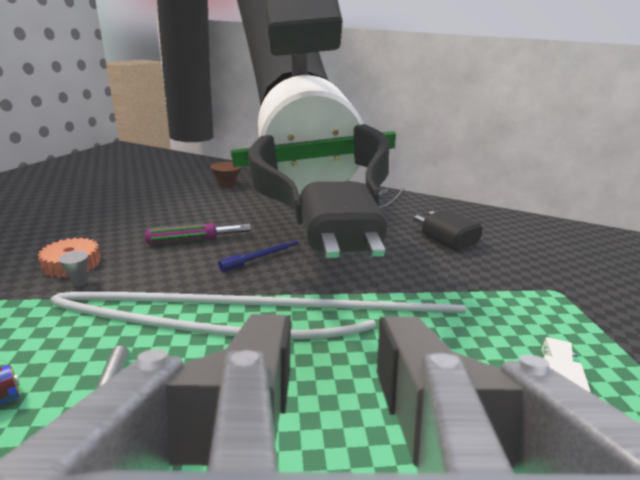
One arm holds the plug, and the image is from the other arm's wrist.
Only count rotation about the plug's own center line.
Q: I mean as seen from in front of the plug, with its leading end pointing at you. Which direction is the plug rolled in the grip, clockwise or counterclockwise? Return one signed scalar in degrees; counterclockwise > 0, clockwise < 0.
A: -8

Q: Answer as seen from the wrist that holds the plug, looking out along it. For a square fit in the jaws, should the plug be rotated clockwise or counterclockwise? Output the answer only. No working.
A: Clockwise

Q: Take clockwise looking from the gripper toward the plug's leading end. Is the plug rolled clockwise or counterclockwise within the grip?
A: Counterclockwise
